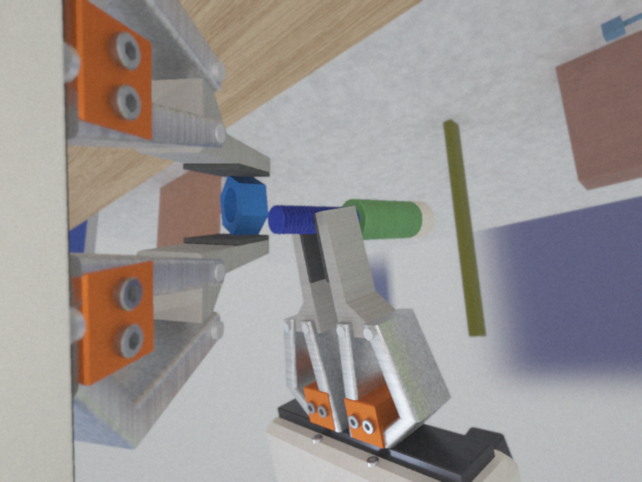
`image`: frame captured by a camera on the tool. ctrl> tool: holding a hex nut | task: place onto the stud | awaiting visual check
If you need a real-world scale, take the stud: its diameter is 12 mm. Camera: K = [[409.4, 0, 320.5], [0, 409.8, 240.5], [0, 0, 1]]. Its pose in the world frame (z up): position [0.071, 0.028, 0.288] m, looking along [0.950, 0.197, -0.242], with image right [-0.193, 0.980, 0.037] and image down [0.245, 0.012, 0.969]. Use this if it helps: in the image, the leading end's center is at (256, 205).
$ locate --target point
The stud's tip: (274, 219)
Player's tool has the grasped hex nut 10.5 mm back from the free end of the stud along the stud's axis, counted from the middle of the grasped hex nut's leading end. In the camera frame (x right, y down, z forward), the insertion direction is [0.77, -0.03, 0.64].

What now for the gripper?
Swing the hex nut's rear end 6° to the near side, pivoting on its leading end. Move the hex nut 5.2 mm toward the bottom of the picture and 3.6 mm to the far side. Then guide it straight on.
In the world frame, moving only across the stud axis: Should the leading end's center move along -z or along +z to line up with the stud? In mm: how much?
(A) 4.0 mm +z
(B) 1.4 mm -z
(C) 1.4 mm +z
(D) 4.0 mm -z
A
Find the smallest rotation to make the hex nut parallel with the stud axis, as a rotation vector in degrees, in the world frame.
[-2, 0, -6]
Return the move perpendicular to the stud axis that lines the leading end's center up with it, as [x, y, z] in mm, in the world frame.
[4.6, -1.6, 4.0]
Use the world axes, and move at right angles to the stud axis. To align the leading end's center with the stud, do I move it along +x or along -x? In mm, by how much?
+x, 4.6 mm
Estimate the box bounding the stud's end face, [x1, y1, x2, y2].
[267, 205, 283, 234]
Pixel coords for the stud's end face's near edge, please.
(283, 220)
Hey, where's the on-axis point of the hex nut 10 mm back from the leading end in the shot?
(230, 205)
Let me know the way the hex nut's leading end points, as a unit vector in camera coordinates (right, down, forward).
[0.83, -0.02, 0.55]
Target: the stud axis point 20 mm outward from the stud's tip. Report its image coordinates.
(228, 219)
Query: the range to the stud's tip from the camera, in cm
16.3 cm
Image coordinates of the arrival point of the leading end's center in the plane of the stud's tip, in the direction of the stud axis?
(280, 206)
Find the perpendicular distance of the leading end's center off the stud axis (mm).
6.3 mm
